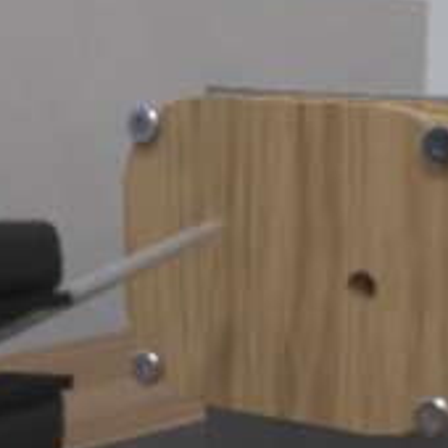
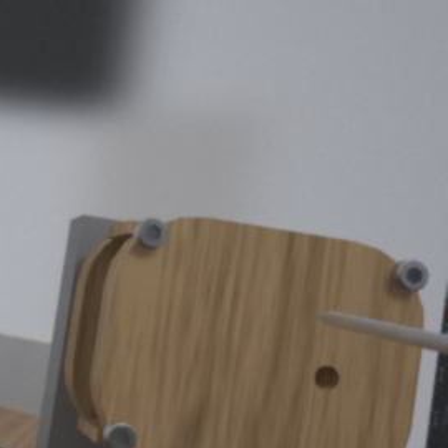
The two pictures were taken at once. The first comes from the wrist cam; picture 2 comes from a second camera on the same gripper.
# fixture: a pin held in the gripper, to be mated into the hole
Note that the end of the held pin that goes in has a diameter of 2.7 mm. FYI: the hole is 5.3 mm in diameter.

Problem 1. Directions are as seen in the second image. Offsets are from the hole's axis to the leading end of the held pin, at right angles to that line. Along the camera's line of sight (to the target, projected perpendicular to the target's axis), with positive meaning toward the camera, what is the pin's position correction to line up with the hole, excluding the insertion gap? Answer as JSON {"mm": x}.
{"mm": -15}
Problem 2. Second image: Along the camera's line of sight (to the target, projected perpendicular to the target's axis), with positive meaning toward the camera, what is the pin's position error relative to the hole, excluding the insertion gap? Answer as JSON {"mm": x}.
{"mm": 15}
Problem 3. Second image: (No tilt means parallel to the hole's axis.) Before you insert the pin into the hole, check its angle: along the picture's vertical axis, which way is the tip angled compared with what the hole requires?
Up
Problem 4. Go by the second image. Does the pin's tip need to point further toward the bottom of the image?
Yes
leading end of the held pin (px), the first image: (227, 222)
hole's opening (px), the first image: (361, 287)
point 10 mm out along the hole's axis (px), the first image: (333, 301)
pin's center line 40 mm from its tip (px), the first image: (25, 317)
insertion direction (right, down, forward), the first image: [0.33, -0.12, 0.94]
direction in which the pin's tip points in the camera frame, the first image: [0.31, -0.23, 0.92]
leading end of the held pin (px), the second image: (314, 315)
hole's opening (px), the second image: (326, 377)
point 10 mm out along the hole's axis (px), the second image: (366, 386)
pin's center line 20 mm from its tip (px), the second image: (413, 337)
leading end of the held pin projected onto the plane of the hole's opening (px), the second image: (261, 311)
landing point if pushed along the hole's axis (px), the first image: (278, 208)
